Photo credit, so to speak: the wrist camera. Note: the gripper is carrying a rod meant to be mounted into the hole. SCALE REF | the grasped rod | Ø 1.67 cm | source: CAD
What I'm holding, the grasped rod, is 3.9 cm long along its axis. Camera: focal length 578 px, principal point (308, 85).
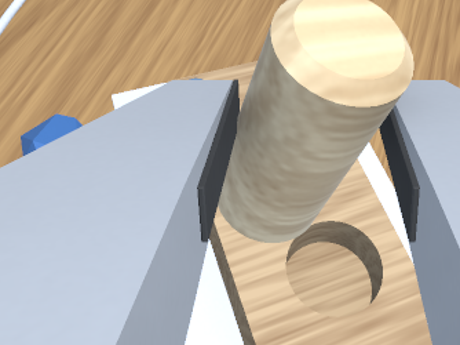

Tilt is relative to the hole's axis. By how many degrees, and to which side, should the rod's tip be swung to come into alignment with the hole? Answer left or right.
9 degrees, right
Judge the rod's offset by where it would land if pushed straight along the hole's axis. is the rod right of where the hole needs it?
no
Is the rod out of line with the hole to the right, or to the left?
left
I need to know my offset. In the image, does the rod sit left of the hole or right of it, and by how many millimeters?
Left of it, 15.0 mm
